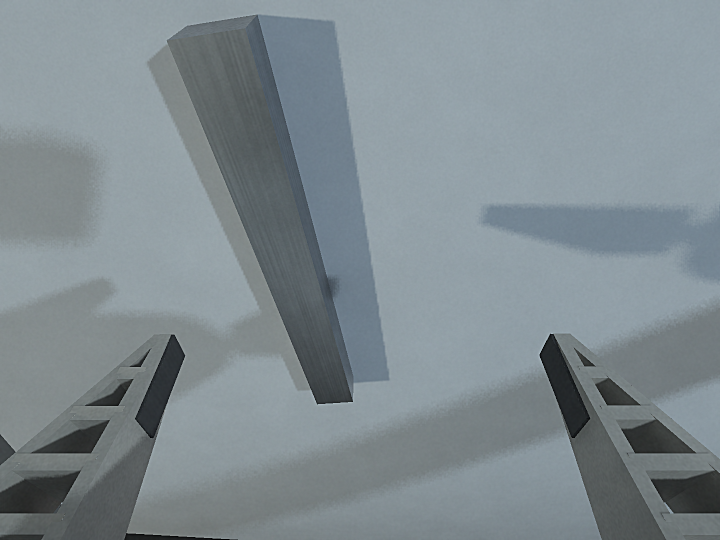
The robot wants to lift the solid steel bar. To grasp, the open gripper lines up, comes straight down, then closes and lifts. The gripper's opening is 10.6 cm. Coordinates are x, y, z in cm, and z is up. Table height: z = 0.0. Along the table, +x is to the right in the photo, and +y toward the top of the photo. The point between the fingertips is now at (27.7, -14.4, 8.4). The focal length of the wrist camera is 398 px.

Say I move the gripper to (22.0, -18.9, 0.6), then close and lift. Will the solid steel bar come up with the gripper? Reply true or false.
true

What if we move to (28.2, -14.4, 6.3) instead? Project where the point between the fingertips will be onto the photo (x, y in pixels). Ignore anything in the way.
(377, 292)

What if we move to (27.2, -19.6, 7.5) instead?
(349, 404)

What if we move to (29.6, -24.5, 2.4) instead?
(395, 364)

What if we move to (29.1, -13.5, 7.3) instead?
(411, 295)
